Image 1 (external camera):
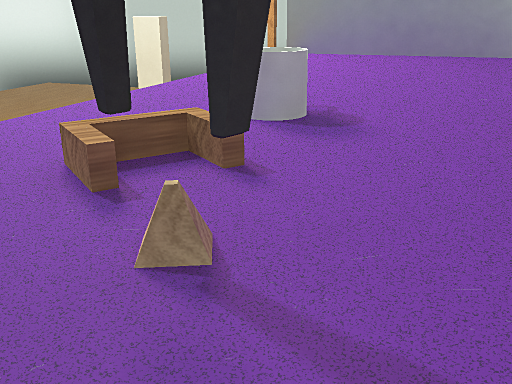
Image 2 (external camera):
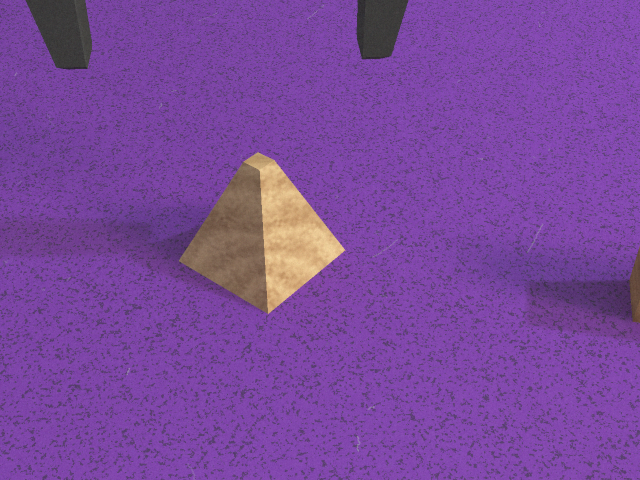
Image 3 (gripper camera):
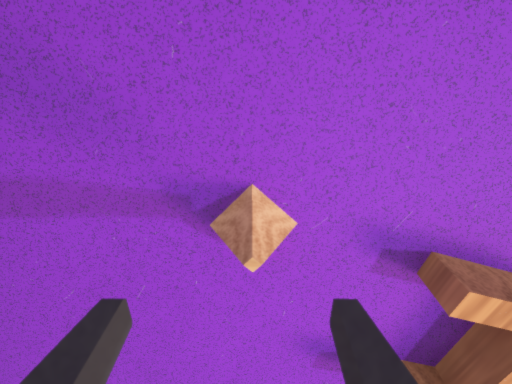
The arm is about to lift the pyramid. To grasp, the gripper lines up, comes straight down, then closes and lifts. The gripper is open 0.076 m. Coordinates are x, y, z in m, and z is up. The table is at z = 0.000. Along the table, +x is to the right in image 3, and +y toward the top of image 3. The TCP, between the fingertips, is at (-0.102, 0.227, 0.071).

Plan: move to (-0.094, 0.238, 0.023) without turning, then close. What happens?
It slips out as the fingers close.
